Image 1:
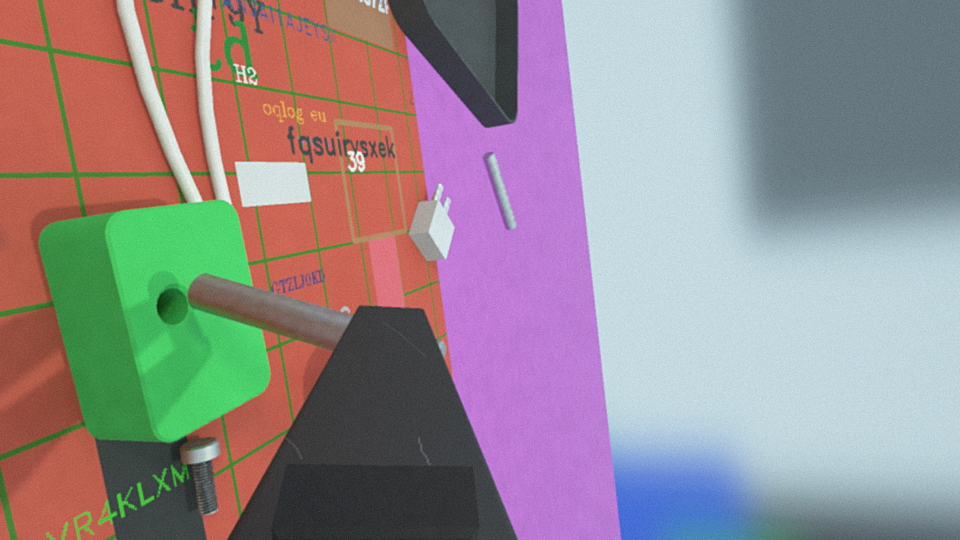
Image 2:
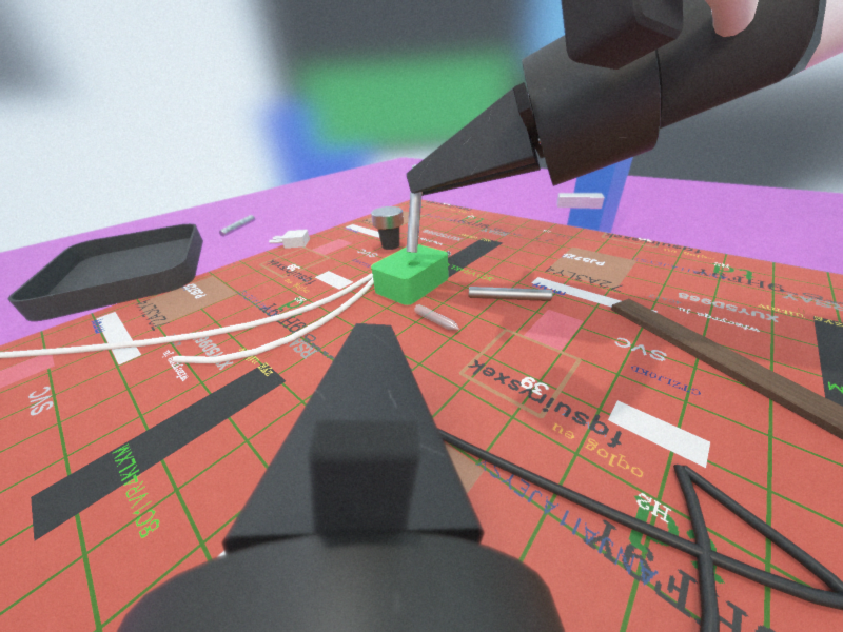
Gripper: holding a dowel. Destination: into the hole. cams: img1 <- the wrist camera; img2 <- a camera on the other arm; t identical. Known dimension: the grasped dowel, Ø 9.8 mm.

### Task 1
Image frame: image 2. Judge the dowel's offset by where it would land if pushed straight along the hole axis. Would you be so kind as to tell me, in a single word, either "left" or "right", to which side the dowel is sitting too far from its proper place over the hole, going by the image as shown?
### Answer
left
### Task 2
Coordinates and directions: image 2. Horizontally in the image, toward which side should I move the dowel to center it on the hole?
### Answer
The right.
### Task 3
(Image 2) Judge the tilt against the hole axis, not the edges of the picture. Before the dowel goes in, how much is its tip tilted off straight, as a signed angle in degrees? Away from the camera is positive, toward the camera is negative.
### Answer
-18.9°
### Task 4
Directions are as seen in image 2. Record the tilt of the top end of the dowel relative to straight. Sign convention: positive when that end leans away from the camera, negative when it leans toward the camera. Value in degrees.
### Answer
18.9°
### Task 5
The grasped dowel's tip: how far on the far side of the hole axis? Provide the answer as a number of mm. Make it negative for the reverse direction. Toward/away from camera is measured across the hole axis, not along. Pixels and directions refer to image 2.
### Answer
-4.3
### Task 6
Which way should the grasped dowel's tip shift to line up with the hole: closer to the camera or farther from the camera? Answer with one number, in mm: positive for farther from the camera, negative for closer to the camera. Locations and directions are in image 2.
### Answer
4.3
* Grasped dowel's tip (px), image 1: (198, 290)
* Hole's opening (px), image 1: (175, 306)
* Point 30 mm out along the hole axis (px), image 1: (262, 299)
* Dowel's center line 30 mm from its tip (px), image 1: (300, 320)
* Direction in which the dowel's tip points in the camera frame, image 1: [-0.95, -0.24, 0.21]
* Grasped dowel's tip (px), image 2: (411, 252)
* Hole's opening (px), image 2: (414, 262)
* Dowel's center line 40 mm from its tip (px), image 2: (415, 202)
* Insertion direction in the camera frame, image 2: [0.06, 0.82, 0.57]
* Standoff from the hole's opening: 11.7 mm
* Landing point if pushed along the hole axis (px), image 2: (412, 265)
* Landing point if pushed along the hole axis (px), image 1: (166, 293)
